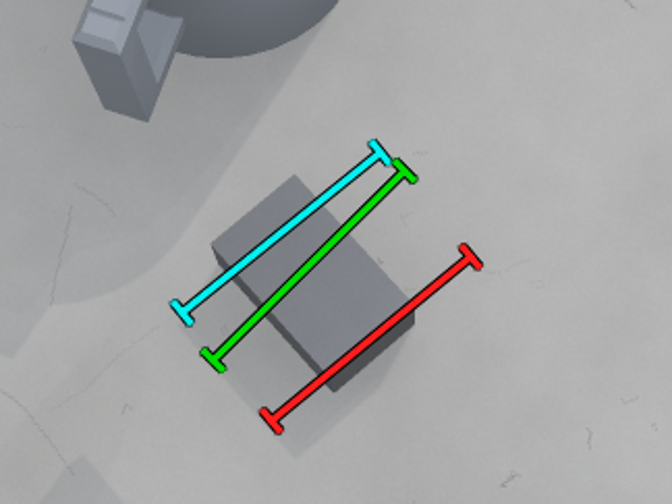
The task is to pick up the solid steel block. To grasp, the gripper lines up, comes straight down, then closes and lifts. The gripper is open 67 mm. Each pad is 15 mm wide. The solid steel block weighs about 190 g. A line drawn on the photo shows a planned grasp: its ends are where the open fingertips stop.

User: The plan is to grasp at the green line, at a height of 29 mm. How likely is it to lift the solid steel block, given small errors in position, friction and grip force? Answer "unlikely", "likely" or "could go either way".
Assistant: unlikely
